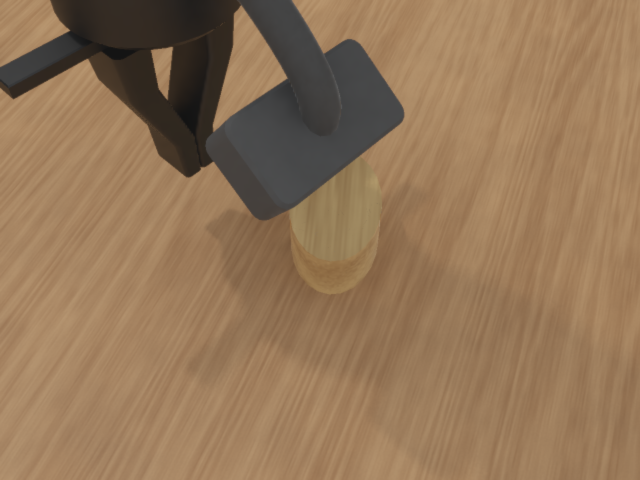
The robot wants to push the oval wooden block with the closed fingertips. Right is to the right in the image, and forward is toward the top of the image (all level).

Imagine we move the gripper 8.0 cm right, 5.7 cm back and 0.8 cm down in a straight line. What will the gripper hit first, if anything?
Nothing
